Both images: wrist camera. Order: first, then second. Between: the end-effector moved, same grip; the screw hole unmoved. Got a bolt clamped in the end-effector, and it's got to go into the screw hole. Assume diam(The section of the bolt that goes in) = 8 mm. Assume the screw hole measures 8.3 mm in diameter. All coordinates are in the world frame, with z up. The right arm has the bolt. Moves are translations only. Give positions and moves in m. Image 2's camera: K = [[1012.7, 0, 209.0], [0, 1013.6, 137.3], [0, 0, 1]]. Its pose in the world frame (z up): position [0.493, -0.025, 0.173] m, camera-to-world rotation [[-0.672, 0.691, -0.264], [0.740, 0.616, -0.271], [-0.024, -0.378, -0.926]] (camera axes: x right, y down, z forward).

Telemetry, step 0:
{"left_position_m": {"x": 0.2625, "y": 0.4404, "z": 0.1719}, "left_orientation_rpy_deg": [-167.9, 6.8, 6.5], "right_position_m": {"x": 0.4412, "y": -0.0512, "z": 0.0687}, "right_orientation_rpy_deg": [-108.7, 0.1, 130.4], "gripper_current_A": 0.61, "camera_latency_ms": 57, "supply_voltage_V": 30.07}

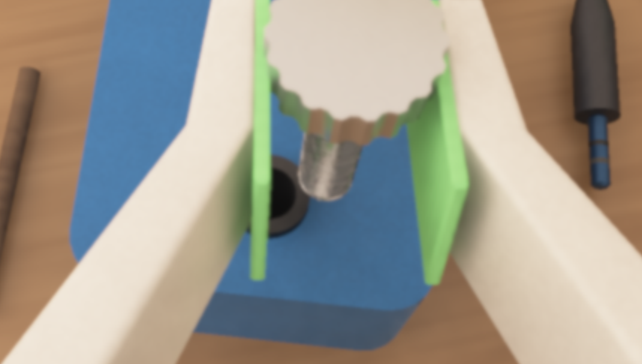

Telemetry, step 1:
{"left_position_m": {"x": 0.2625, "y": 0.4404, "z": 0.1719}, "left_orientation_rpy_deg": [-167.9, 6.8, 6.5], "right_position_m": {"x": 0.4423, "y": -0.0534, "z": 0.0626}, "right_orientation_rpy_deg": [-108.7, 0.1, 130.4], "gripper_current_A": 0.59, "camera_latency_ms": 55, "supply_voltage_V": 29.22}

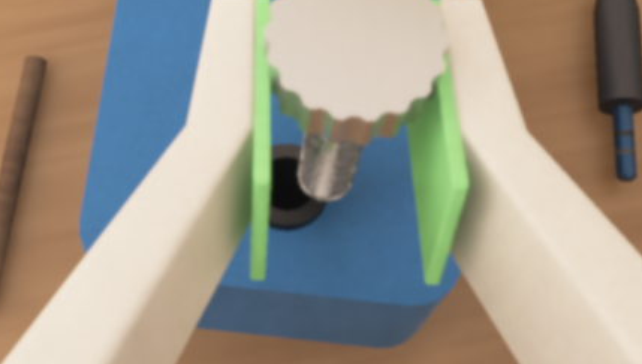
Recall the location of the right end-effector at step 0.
{"x": 0.4412, "y": -0.0512, "z": 0.0687}

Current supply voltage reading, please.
29.22 V

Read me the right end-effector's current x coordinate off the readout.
0.4423
